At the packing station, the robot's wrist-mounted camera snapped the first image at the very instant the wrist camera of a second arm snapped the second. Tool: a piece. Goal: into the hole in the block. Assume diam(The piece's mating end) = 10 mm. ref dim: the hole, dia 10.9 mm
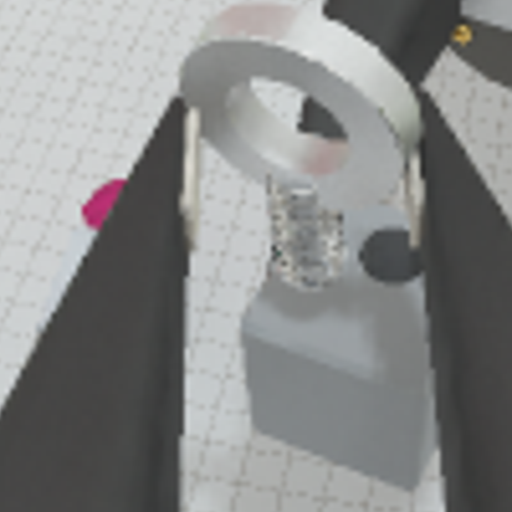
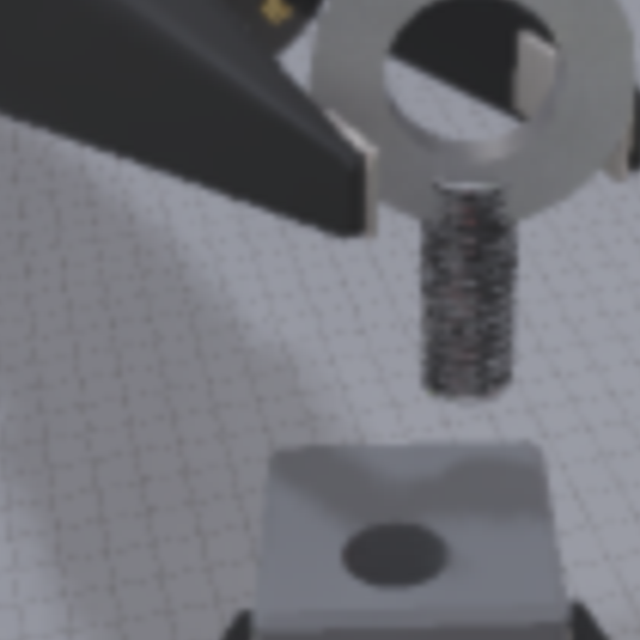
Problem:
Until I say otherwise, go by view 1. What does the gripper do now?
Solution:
Shift the piece 12 mm to the right and 10 mm further from the camera. Then guide it straight in.
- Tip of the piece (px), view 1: (310, 262)
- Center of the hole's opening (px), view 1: (394, 255)
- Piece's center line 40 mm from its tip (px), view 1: (295, 78)
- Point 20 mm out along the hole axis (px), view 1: (399, 175)
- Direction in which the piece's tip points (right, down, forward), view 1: [0.02, 0.72, 0.70]
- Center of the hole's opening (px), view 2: (395, 554)
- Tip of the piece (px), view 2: (466, 382)
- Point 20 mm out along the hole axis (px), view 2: (389, 384)
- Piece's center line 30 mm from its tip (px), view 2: (471, 106)
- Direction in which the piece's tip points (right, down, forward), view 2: [-0.02, 0.84, 0.53]
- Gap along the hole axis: 12 mm
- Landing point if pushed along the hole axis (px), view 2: (466, 475)
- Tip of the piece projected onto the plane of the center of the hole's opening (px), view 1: (311, 305)

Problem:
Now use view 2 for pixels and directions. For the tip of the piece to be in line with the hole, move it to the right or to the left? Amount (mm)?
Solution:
Left, 7 mm

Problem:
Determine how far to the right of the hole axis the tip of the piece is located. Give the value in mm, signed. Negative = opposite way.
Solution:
7
